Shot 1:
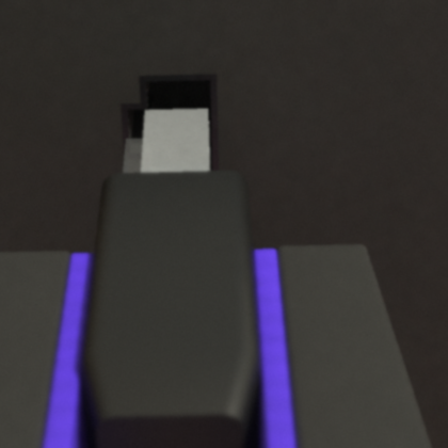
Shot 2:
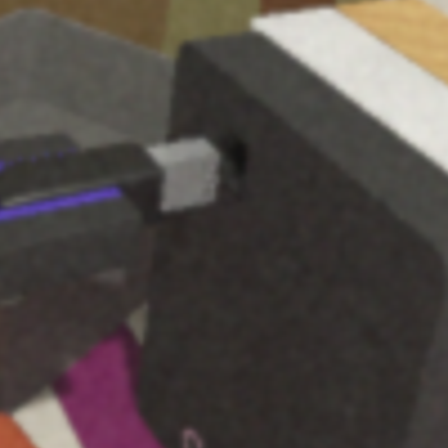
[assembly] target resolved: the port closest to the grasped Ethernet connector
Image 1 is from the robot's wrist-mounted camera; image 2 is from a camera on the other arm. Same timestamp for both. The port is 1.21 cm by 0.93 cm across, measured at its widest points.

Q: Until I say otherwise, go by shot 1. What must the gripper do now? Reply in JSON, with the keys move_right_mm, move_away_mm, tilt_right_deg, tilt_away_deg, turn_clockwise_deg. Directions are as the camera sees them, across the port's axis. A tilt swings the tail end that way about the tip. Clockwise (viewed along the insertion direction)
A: {"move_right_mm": 0.1, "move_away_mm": 0.0, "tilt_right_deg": 0, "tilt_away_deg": 0, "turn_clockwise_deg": 0}

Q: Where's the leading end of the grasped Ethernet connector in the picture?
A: [178, 157]

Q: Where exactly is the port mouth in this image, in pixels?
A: [180, 130]

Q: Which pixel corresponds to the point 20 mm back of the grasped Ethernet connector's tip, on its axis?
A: [176, 258]

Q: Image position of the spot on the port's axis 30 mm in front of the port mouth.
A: [177, 280]

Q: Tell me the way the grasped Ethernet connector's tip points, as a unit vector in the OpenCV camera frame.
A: [-0.01, -0.59, 0.81]

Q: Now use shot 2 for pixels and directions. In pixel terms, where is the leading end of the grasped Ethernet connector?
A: [209, 169]

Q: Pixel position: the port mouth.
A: [234, 164]

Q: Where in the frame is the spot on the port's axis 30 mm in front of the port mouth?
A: [109, 189]

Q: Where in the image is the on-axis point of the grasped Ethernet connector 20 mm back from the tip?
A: [126, 185]

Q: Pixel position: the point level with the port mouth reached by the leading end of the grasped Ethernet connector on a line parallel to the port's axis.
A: [234, 164]

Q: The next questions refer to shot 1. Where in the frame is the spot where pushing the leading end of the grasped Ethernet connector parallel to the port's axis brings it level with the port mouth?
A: [179, 130]
